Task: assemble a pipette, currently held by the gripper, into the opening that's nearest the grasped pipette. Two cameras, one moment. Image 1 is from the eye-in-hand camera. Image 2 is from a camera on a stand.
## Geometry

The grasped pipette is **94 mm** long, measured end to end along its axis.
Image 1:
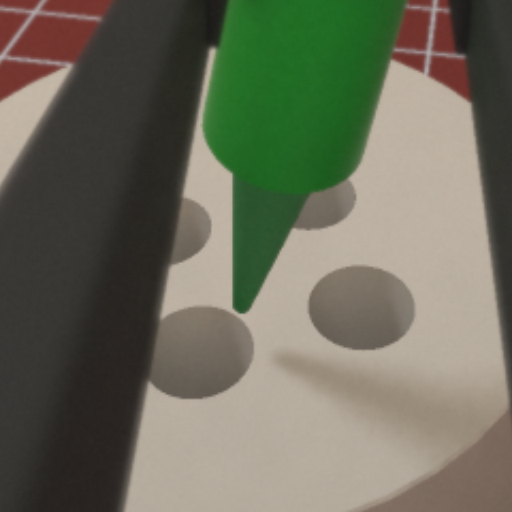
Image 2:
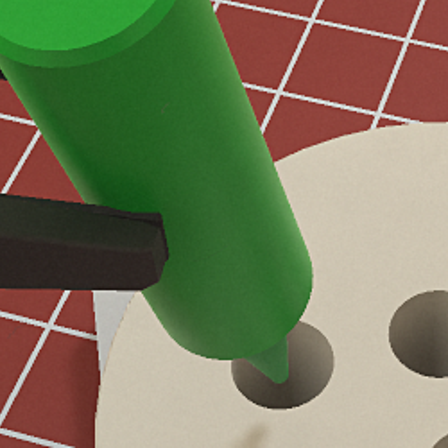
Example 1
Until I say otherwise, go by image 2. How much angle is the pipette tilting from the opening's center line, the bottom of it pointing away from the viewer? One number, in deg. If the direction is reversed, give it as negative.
8

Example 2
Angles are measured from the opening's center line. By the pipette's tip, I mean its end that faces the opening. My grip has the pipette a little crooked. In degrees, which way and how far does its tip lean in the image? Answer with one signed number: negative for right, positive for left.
-8°

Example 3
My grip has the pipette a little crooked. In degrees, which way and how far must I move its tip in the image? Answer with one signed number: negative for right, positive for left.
8°

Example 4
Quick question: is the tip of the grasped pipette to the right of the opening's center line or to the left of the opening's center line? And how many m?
Left, 0.0006 m

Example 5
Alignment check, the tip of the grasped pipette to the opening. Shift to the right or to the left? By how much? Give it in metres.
Right, 0.0006 m

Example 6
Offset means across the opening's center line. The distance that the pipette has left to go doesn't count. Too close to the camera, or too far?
Too close.
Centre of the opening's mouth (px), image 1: (197, 350)
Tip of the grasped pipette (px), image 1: (241, 305)
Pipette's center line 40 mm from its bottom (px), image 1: (301, 57)
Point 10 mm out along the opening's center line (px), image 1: (195, 289)
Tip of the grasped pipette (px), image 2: (279, 374)
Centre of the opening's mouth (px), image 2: (282, 363)
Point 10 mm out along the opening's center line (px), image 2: (278, 324)
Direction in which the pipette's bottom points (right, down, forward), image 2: [0.09, 0.55, 0.83]
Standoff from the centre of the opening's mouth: 0.0065 m
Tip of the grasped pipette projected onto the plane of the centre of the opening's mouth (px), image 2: (282, 399)
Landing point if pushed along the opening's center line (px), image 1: (242, 344)

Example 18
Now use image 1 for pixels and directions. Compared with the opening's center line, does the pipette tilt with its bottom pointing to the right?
No

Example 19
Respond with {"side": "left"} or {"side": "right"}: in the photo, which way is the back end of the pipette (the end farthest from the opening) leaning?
{"side": "right"}

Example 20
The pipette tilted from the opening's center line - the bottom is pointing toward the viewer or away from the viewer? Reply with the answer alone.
Away

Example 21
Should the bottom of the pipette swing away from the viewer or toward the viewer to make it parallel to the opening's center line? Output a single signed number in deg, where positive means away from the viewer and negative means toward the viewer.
-6
